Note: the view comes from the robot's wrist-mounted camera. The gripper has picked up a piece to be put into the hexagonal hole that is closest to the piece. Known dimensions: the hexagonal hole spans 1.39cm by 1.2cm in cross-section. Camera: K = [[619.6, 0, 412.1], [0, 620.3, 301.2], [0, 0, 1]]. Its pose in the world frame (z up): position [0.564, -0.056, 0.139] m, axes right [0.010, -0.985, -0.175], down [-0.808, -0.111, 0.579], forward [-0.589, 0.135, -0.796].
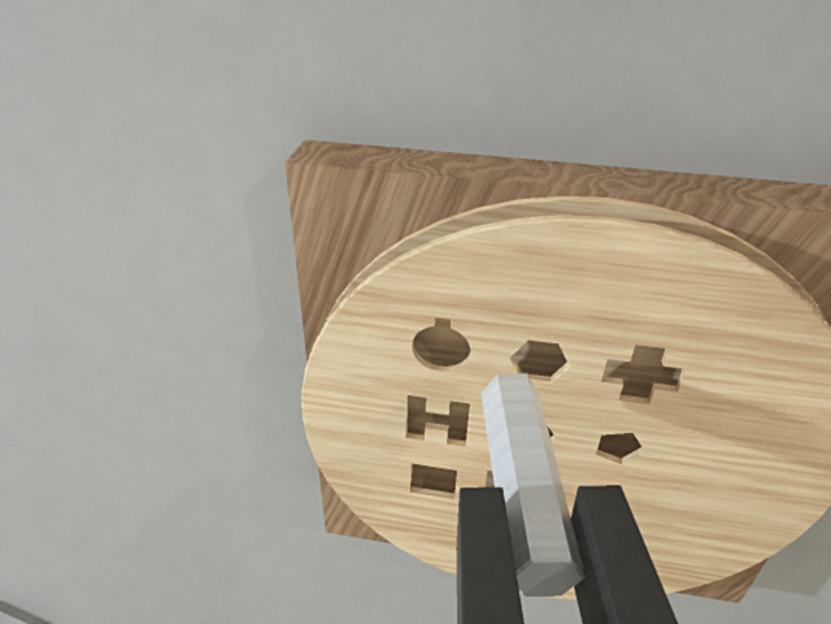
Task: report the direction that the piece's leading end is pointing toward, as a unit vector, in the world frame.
[-0.01, 0.19, -0.98]
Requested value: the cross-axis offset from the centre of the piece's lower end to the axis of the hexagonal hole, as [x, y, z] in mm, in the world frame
[-2.5, -6.7, 0.0]
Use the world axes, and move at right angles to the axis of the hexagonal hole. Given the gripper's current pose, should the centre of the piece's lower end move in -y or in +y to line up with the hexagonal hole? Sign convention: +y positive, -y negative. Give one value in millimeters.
-7
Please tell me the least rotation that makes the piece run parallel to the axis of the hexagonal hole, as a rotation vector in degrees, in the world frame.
[-11, -1, 0]
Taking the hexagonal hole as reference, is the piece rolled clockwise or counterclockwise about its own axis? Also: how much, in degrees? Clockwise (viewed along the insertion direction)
counterclockwise, 2 degrees
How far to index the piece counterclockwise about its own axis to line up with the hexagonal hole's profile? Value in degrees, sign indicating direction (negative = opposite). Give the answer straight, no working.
-2
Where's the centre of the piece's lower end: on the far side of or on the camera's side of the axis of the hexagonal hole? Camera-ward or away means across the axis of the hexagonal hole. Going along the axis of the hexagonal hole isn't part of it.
camera's side
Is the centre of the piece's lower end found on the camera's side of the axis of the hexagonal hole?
yes
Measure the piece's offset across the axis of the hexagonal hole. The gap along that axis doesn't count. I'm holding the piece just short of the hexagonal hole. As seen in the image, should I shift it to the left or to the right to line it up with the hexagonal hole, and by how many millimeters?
To the right, 6 mm
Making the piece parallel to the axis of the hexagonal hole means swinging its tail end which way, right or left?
left
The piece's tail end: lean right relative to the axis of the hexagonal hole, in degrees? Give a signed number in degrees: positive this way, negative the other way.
+11
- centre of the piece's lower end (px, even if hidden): (509, 391)
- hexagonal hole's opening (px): (539, 362)
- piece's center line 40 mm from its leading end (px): (543, 559)
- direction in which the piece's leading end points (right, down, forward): [-0.01, -0.58, 0.81]
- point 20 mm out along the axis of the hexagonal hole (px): (538, 424)
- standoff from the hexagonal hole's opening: 14 mm
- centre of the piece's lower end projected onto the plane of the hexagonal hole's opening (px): (512, 350)
